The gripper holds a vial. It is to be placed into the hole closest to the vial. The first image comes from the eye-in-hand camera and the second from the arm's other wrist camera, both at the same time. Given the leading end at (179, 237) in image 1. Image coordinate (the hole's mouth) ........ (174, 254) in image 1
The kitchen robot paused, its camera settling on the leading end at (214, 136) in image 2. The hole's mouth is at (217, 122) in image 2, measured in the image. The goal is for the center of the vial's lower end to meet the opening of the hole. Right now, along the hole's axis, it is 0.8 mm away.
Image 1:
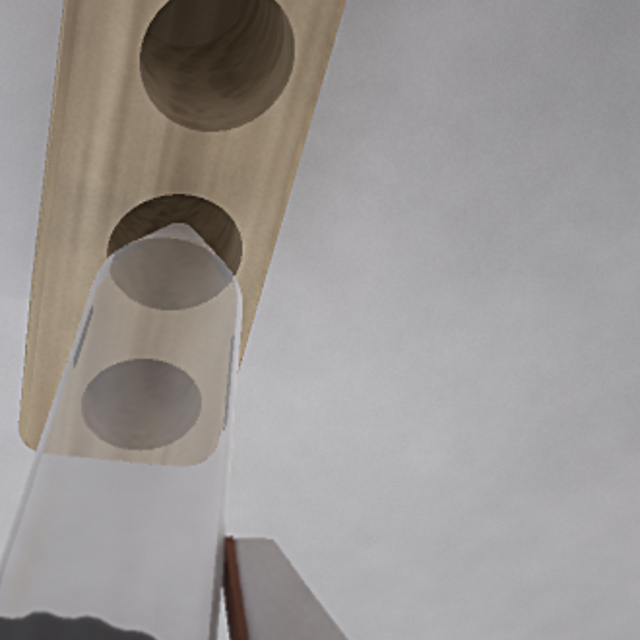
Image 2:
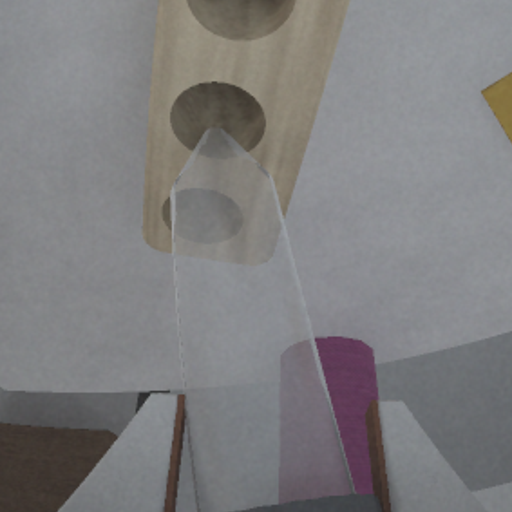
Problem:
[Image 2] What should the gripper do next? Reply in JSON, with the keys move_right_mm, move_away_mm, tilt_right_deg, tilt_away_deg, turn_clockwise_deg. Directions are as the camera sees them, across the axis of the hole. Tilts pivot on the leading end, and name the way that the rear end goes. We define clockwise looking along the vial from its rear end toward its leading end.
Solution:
{"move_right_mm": 0.1, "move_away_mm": -4.8, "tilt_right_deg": -11, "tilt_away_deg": 1, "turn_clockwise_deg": 0}

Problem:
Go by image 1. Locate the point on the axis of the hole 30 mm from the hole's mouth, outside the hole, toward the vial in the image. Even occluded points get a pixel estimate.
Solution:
(187, 338)

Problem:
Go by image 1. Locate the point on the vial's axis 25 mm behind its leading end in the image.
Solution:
(166, 302)

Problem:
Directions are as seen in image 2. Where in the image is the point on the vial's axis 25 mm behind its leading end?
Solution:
(223, 194)

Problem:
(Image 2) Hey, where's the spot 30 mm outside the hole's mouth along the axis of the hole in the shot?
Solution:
(206, 192)

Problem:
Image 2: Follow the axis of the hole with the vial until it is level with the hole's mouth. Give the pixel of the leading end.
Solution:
(215, 134)

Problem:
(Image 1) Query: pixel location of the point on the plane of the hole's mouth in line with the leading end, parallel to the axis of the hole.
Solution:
(179, 235)
